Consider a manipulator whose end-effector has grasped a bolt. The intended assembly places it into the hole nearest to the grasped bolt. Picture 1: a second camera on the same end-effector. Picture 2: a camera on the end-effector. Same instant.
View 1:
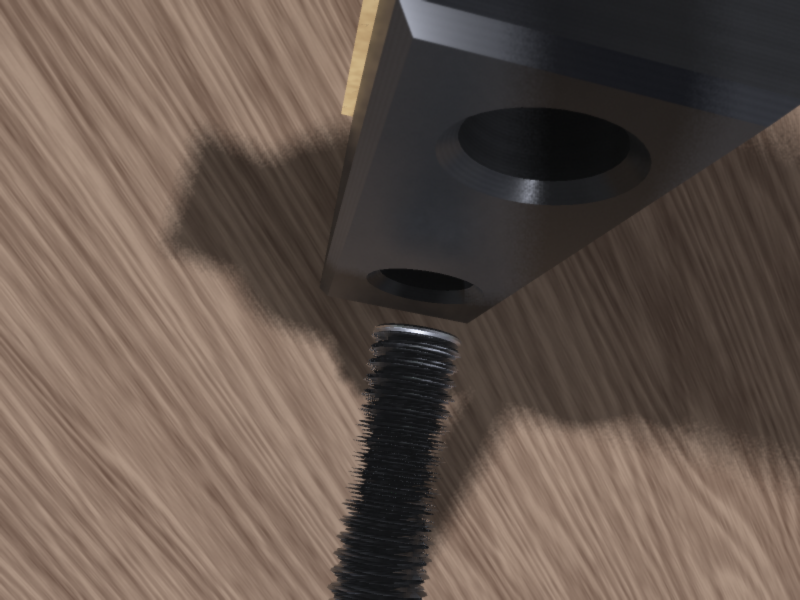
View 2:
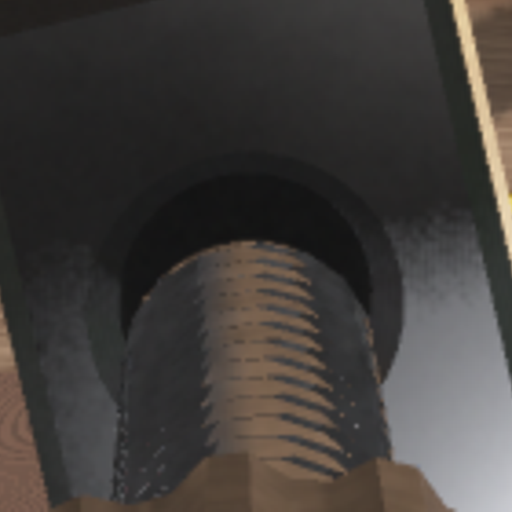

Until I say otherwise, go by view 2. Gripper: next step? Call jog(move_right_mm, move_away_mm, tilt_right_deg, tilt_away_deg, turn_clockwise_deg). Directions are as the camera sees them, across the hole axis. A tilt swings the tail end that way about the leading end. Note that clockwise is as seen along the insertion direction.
jog(0.0, 0.0, 0, 0, 0)
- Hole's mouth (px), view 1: [424, 287]
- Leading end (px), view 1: [417, 334]
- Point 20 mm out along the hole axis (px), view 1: [407, 400]
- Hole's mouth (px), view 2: [246, 309]
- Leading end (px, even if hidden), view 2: [248, 359]
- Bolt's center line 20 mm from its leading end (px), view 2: [254, 500]
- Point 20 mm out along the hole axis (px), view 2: [251, 435]
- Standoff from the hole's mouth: 8.4 mm
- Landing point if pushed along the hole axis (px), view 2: [246, 309]
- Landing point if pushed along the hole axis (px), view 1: [424, 287]

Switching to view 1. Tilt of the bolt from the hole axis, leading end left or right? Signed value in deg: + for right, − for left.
0
